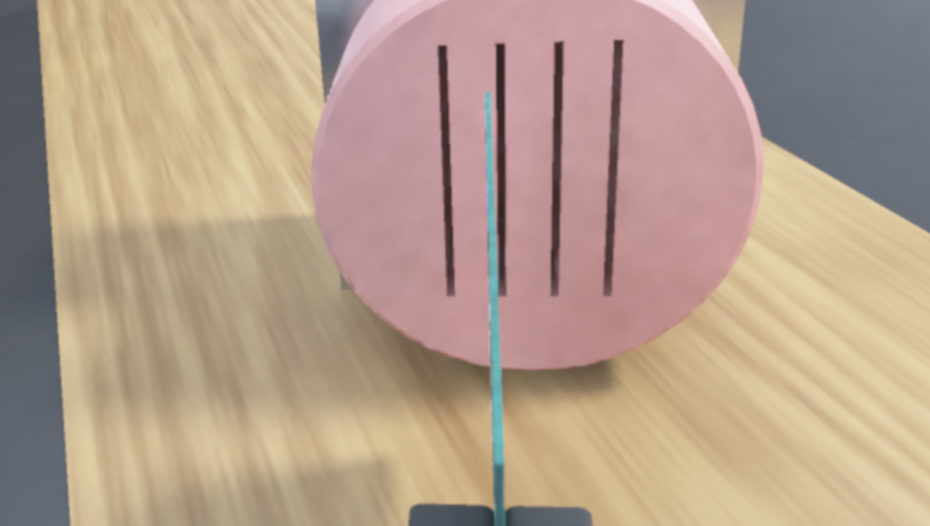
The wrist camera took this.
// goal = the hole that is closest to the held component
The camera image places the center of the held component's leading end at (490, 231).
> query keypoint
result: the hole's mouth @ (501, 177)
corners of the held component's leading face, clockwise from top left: (484, 98), (490, 98), (494, 346), (489, 346)
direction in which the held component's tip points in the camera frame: [0.10, -0.49, 0.87]
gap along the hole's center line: 0.022 m
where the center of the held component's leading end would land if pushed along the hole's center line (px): (489, 178)
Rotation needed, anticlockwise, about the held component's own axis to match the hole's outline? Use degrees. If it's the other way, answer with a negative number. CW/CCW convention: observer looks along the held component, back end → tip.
0
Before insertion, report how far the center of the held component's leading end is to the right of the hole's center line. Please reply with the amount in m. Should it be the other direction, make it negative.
-0.002
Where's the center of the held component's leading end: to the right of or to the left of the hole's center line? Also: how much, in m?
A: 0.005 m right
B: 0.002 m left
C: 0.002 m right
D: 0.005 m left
B
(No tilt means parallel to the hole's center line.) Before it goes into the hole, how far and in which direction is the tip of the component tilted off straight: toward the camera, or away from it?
3° toward the camera
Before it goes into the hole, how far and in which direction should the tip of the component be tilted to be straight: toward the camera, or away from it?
3° away from the camera
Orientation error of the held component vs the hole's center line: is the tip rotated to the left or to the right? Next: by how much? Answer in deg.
1° left
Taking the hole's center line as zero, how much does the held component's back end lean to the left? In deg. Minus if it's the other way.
-1
